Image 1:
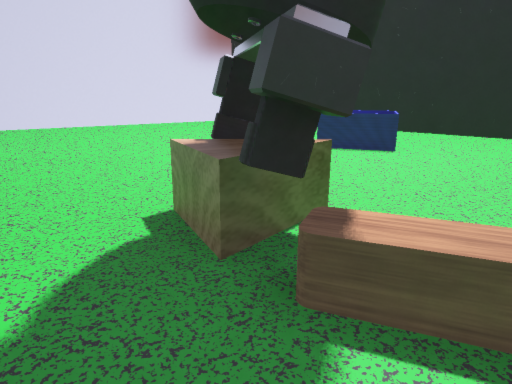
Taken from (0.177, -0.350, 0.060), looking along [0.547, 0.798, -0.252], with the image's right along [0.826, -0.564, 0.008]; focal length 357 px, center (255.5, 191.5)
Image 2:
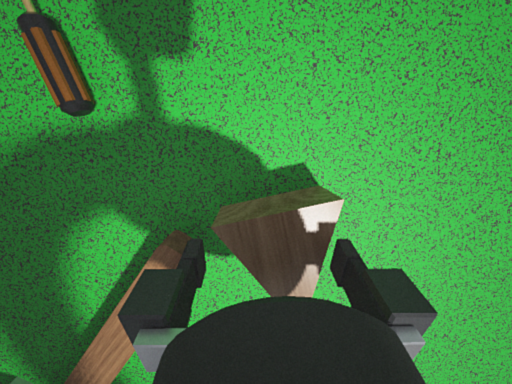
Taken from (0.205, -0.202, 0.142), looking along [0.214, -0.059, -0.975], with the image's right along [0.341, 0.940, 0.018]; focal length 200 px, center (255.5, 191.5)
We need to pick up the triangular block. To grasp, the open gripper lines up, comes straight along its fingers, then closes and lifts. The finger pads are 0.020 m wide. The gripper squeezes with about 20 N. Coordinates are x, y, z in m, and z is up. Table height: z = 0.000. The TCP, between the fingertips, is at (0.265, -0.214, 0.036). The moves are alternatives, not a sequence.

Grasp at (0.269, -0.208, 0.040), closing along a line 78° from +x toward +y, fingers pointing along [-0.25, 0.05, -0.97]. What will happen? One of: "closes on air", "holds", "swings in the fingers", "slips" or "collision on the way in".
slips

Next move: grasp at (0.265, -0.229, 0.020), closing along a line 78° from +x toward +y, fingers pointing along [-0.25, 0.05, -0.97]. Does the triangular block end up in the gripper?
No

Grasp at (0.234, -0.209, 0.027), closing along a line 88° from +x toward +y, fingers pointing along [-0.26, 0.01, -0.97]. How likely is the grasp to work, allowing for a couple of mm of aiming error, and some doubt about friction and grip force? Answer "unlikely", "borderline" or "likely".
unlikely

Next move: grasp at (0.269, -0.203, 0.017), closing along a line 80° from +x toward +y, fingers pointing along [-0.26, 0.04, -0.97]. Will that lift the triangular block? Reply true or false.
true

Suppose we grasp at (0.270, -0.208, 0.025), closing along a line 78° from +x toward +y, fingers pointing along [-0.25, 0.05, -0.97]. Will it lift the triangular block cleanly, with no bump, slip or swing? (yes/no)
yes

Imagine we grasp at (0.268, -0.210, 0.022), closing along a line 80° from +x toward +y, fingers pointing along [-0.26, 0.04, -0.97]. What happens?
It's held firmly, and lifts cleanly.

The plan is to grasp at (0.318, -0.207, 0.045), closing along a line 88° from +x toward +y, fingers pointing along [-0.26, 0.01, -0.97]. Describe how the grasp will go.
The fingers miss it, and close on air.

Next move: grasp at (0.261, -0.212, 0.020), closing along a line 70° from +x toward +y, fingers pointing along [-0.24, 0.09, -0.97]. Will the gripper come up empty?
No.

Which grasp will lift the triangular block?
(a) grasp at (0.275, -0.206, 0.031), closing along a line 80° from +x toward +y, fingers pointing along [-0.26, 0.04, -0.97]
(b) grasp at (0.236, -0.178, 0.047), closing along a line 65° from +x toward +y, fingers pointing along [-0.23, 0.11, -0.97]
(a)
